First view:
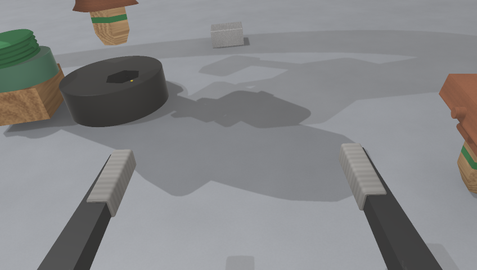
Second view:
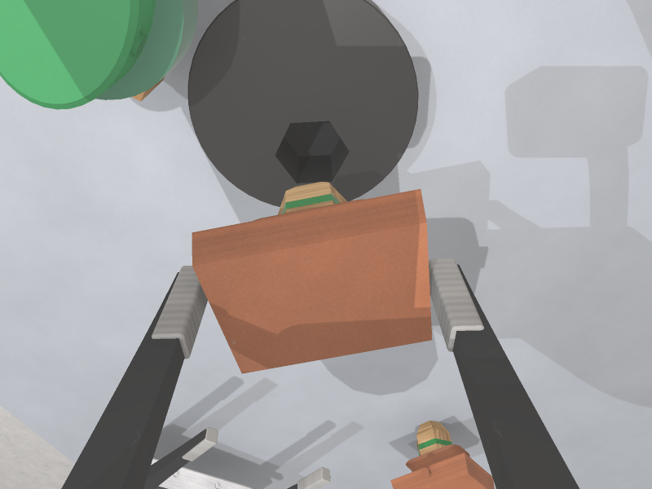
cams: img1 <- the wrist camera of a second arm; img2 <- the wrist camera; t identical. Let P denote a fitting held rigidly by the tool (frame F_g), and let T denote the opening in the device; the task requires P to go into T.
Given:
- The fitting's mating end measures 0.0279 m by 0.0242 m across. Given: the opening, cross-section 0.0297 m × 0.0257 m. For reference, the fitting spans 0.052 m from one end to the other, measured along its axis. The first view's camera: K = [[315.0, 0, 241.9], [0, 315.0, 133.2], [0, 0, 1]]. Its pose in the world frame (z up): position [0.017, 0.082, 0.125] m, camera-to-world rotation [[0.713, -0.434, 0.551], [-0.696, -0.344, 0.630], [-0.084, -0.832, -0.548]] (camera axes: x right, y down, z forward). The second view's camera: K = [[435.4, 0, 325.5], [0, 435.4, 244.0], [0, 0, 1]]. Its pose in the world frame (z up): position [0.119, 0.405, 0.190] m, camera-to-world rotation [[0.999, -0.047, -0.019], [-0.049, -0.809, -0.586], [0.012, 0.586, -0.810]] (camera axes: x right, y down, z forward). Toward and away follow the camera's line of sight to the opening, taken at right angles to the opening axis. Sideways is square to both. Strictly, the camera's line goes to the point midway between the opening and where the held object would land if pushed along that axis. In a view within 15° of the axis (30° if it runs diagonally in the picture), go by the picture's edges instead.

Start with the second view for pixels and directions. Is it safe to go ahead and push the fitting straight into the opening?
No. Swing the fitting's back end 4 deg left, pivoting on its leading end. Turn it 7 deg clockwise, as seen from its back end. Shift the fitting 1 mm left and 6 mm to the near side. Then guide it straight in.
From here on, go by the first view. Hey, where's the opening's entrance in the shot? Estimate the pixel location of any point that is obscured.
(122, 76)
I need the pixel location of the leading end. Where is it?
(115, 42)
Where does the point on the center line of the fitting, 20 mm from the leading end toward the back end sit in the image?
(108, 15)
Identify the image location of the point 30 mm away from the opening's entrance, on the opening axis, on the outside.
(111, 40)
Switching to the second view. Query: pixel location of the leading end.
(313, 203)
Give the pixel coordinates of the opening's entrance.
(312, 153)
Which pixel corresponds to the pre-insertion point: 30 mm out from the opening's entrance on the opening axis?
(310, 190)
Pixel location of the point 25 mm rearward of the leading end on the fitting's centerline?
(317, 245)
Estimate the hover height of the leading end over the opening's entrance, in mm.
30 mm
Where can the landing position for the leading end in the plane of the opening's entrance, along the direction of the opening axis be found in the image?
(314, 166)
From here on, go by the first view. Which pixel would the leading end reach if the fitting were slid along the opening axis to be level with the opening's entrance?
(126, 77)
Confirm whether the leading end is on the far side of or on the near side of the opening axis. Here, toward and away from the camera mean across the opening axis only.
near side
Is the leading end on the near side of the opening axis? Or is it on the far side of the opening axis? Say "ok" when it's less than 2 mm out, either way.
near side
